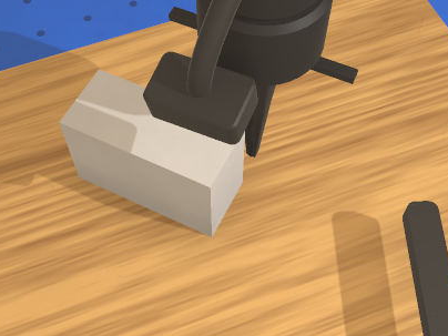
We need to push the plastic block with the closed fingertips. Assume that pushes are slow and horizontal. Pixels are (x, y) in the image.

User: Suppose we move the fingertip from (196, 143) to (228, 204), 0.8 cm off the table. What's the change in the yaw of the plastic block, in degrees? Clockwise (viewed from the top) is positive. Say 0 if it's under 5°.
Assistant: 23
